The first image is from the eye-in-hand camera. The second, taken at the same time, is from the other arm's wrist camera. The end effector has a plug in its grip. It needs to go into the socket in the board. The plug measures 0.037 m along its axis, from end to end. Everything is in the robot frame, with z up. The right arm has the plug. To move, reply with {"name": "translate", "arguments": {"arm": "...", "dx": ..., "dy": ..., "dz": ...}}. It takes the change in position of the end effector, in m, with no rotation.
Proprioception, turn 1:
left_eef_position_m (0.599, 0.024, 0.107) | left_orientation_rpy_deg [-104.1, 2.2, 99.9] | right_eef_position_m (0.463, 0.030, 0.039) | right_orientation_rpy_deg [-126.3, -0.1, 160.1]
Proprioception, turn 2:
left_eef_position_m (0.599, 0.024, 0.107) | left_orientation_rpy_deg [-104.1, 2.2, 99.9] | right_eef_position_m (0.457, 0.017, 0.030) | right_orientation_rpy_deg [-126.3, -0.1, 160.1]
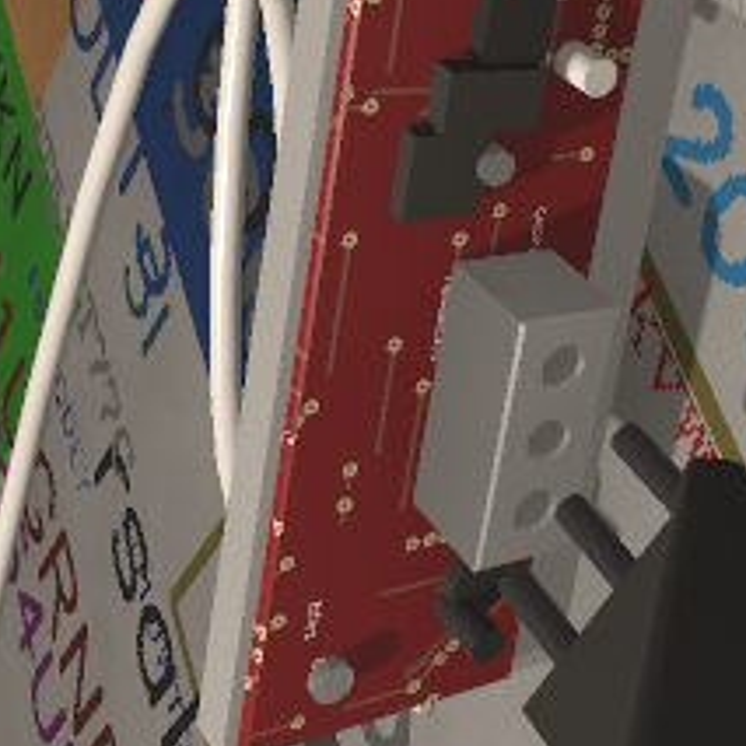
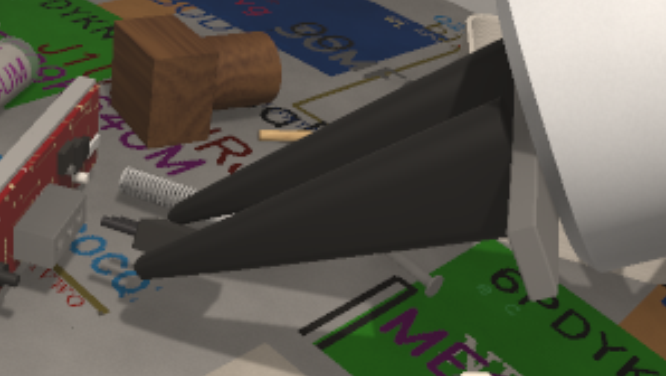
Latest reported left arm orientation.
[-104.1, 2.2, 99.9]
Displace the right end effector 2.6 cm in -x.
{"name": "translate", "arguments": {"arm": "right", "dx": -0.026, "dy": 0.000, "dz": 0.000}}
